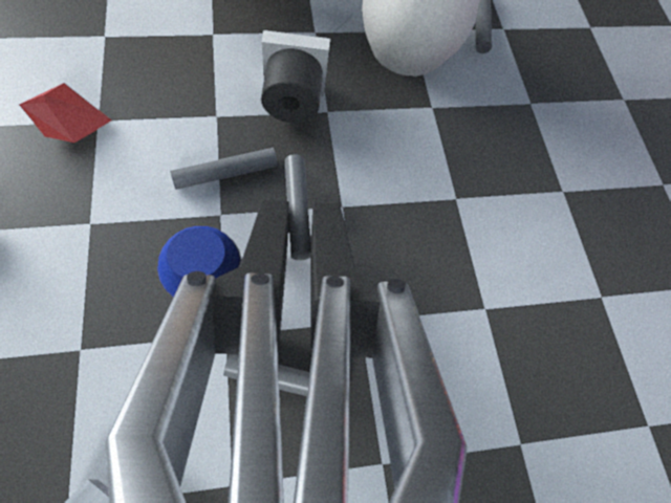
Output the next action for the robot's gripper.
Swing the held peg's back end 9 degrees left and 2 degrees farther from the camera, pivoting on its leading end. Shift the held peg 4.5 mm left and 1.1 mm closer to the camera. Then guide it straight in.
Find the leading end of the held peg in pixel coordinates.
(294, 160)
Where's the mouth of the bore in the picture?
(290, 104)
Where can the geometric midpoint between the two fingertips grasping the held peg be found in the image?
(300, 224)
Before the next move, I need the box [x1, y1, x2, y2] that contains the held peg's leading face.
[285, 154, 304, 166]
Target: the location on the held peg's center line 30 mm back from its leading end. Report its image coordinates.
(299, 232)
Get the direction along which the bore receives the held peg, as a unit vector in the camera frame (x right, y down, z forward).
[0.07, -0.90, 0.42]
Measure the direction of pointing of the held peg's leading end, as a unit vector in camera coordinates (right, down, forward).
[-0.09, -0.90, 0.43]
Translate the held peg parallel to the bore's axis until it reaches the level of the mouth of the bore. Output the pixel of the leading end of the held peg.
(301, 108)
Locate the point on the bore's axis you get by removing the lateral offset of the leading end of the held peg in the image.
(282, 157)
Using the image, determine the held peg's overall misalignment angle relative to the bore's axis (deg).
9 degrees
